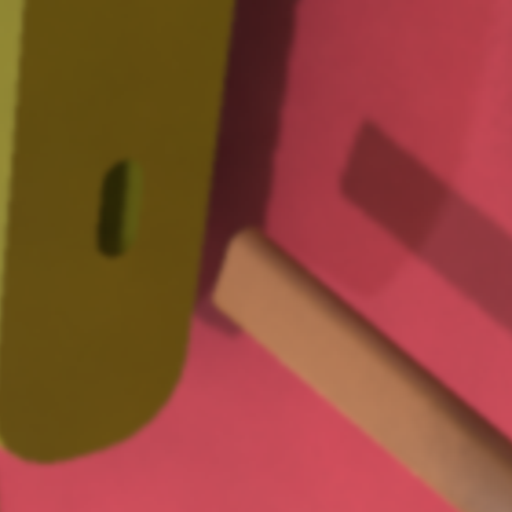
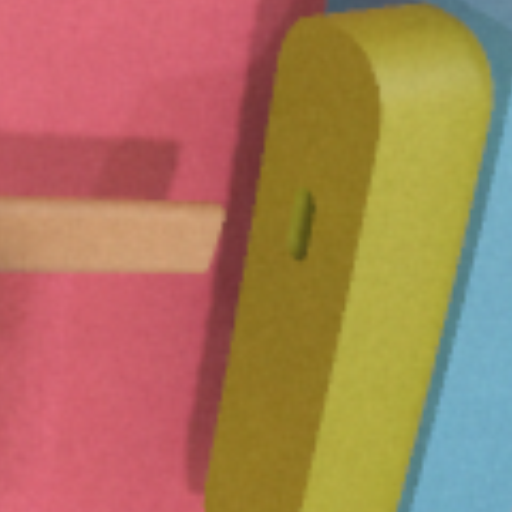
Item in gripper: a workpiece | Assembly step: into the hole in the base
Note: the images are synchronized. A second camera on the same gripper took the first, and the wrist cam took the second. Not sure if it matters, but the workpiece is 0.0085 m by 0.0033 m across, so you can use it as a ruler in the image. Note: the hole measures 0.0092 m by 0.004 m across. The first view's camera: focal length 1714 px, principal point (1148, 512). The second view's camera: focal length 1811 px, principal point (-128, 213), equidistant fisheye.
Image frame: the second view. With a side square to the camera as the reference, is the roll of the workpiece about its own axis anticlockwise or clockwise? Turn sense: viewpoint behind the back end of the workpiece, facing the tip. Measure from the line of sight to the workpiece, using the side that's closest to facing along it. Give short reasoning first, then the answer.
Across its tip, its midline runs from (197, 271) to (218, 203)
Square to the camera, that would run from (207, 275) to (208, 199)
So it's rolled about 26° clockwise
Final answer: clockwise
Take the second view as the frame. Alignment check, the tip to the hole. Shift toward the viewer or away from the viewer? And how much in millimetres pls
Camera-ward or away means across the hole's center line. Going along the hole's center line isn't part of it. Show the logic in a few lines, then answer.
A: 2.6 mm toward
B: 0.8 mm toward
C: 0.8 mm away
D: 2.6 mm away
The second view: tip at (207, 237), hole at (301, 224)
The first view: tip at (238, 267), hole at (119, 209)
Let g be the gap along the axis, d the offset away from the second view's camera, and s the offset downward in the second view
s ≈ -0.5 mm
In the second view it looks 10.5 mm out along the axis: 0.83 g + 0.56 d = 10.5
In the first view it looks -0.6 mm across the axis (down is positive): -0.93 d - 0.37 s = -0.6
Solving: g = 12.1 mm, d = 0.8 mm
Final answer: B
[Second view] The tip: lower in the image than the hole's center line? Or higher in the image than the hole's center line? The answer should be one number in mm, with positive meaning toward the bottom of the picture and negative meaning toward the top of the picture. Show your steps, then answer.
Tip at (207, 237), hole at (301, 224)
Gap along the axis ≈ 12.1 mm
Pushed straight in, it lands at (296, 221)
Its miss has a component of 4.5 px toward the top of the picture
Scale that way ≈ 8.78 px/mm
Offset = 4.5 / 8.78 = 0.5 mm
Final answer: -0.5
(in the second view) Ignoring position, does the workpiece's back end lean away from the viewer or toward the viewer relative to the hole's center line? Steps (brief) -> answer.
If it were straight, the workpiece would be seen about 59° from end-on
It's seen about 52° from end-on
Its back end leans 59 - 52 = 7° toward the viewer, so its tip points away from the viewer
Final answer: toward
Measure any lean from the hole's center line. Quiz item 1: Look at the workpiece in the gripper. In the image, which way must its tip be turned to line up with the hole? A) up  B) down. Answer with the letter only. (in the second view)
A
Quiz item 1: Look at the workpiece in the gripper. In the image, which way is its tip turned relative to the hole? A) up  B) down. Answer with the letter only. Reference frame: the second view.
B
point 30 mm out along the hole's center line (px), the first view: (395, 364)
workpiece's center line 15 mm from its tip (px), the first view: (367, 375)
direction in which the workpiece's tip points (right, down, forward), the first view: [-0.78, -0.62, 0.10]
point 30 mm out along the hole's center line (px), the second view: (70, 268)
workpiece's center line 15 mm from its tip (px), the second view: (96, 235)
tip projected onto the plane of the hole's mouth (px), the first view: (130, 206)
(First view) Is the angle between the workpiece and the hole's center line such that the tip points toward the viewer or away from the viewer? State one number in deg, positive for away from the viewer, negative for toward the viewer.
-6
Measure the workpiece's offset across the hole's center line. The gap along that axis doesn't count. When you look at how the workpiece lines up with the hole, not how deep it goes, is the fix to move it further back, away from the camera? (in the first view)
No
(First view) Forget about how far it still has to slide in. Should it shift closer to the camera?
Yes
